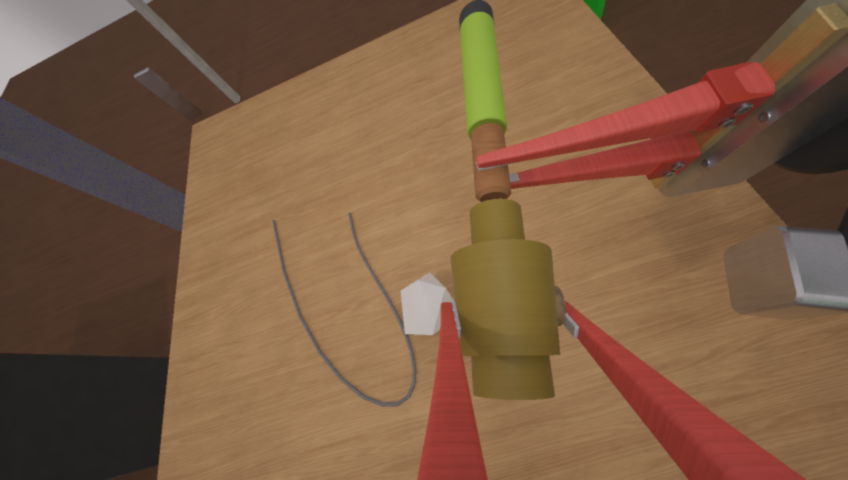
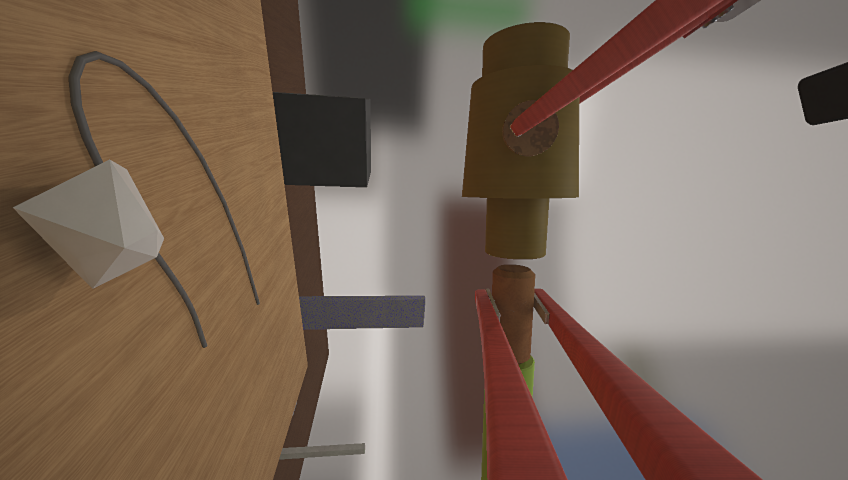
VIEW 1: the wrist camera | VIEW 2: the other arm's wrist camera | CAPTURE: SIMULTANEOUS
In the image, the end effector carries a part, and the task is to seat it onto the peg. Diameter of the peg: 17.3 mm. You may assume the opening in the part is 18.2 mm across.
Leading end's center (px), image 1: (494, 210)
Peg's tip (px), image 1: (493, 198)
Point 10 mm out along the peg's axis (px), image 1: (495, 217)
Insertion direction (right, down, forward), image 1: [-0.01, -0.94, 0.35]
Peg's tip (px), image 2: (513, 268)
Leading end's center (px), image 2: (514, 253)
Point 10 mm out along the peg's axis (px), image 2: (515, 244)
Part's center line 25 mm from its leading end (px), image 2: (517, 192)
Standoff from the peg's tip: 6.4 mm
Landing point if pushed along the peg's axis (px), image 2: (513, 268)
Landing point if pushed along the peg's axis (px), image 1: (493, 198)
